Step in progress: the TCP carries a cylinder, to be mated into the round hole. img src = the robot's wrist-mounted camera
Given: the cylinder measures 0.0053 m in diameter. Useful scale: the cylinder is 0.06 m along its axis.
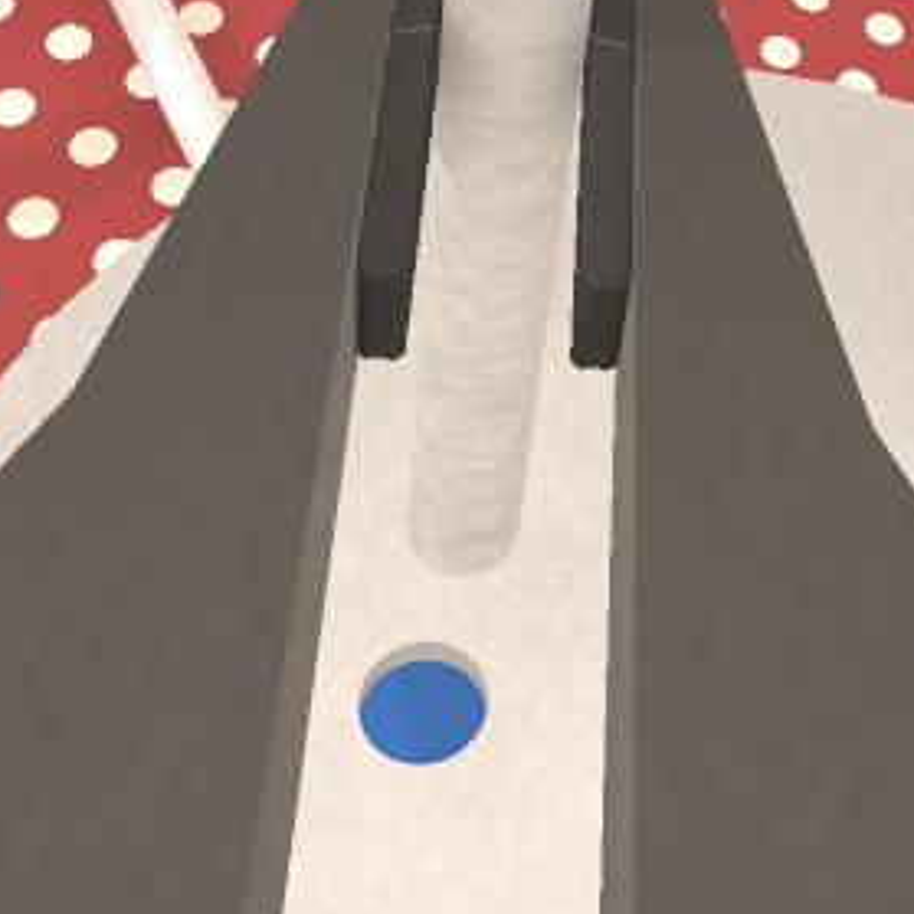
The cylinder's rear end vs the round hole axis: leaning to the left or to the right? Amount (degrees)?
right, 1 degree
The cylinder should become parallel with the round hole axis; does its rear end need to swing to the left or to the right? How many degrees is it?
left, 1 degree
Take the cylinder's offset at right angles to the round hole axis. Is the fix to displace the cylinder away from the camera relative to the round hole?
Yes
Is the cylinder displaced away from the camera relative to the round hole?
No
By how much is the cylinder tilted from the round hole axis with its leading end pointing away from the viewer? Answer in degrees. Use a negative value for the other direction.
2
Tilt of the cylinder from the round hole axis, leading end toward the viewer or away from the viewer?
away
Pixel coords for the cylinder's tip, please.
(463, 525)
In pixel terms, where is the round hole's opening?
(423, 701)
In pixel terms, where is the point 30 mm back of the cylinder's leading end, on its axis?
(508, 97)
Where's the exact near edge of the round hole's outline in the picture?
(419, 764)
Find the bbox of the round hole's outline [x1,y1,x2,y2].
[358, 642, 488, 764]
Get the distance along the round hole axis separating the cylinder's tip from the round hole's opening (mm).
18 mm
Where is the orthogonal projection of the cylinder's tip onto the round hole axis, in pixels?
(433, 512)
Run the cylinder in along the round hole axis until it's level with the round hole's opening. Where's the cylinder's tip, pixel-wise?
(450, 714)
